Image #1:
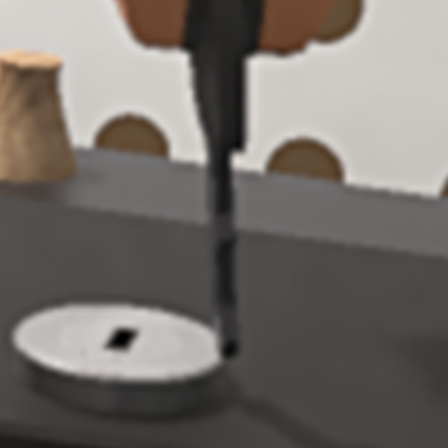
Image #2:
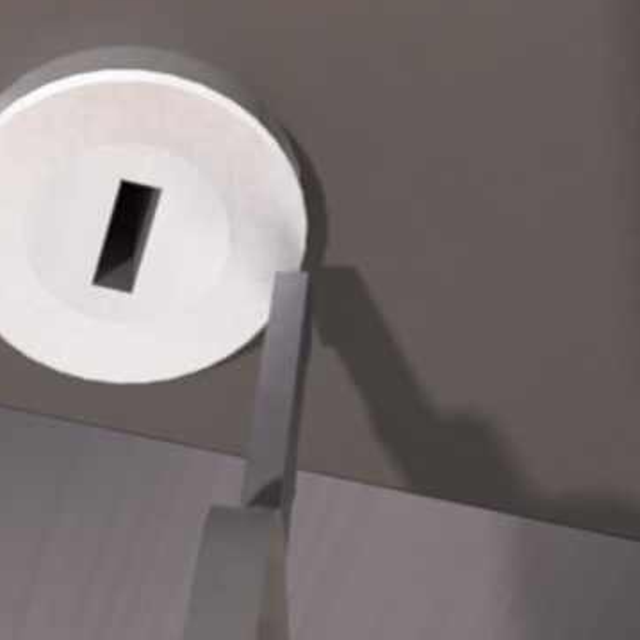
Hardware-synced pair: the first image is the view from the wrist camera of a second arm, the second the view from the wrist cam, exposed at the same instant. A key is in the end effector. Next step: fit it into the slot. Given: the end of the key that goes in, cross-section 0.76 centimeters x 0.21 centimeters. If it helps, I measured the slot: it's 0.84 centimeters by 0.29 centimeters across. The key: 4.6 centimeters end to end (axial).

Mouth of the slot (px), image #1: [121, 339]
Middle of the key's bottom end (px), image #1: [226, 353]
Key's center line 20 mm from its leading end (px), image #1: [221, 185]
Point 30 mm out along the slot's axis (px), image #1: [146, 78]
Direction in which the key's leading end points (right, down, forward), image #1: [0.02, 0.93, 0.36]
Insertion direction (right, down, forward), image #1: [-0.10, 0.96, 0.24]
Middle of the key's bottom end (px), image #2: [297, 289]
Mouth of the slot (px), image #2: [126, 237]
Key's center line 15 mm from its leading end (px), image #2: [276, 451]
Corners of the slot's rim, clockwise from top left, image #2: [120, 177], [163, 187], [132, 294], [90, 285]
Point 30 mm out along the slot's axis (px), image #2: [103, 557]
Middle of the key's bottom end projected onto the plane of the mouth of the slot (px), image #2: [296, 286]
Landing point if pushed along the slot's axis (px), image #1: [226, 356]
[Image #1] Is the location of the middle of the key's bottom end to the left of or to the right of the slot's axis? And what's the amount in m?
0.0117 m right
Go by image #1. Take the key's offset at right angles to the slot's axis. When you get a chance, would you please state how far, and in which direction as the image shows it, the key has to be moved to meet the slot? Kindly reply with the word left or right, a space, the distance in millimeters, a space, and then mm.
left 11.7 mm
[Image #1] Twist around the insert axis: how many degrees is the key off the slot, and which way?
18°, counterclockwise
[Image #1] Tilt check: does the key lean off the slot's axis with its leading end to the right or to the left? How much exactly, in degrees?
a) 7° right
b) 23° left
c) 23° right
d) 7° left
a
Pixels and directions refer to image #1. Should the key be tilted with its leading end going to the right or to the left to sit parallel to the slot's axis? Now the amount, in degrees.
7° left
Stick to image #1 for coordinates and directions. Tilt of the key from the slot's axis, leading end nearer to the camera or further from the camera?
Further
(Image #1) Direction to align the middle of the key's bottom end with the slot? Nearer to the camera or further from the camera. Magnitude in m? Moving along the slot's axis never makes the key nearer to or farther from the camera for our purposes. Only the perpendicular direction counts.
0.0024 m further
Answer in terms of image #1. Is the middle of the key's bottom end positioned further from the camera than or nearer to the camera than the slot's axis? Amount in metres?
0.0024 m nearer
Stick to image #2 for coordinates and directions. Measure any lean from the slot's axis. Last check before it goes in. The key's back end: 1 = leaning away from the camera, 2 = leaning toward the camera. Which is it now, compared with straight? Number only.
1
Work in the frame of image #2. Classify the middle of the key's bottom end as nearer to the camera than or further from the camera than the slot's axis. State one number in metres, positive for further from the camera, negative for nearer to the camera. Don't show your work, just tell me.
0.0042
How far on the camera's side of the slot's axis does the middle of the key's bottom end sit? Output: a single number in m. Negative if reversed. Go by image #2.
-0.0042
